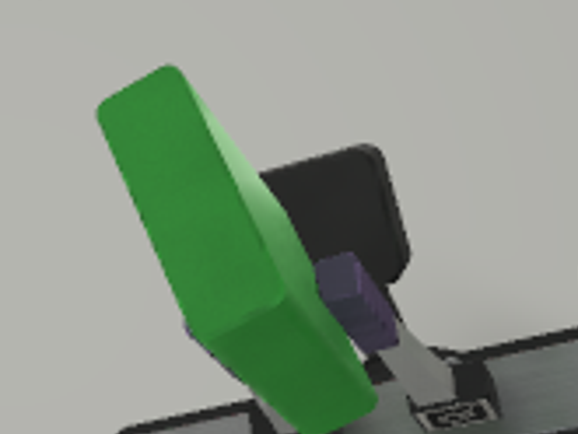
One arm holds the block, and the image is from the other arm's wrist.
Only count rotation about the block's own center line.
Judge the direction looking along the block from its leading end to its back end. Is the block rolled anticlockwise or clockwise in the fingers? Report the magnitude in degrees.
anticlockwise, 14.8 degrees
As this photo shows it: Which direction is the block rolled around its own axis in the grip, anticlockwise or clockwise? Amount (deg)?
anticlockwise, 14.8 degrees
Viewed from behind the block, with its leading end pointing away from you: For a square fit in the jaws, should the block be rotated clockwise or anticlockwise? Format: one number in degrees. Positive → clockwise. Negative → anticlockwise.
-14.8
